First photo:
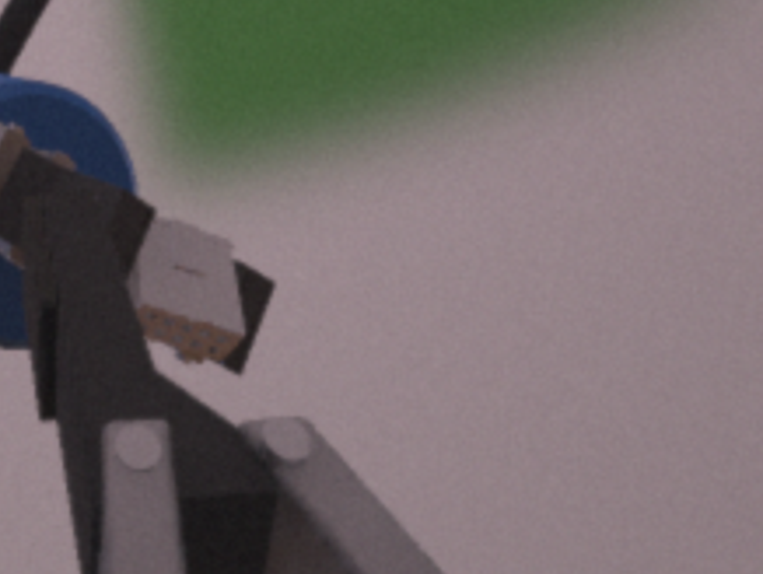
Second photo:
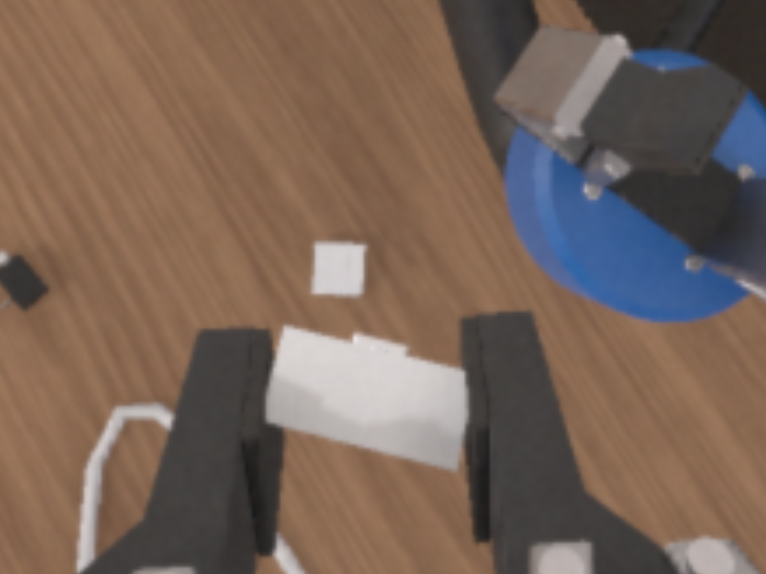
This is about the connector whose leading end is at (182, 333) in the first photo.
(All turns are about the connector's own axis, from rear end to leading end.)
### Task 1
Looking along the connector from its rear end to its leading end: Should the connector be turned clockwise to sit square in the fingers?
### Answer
No

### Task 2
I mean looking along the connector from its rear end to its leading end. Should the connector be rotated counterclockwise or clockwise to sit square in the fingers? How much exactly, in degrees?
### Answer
16° counterclockwise
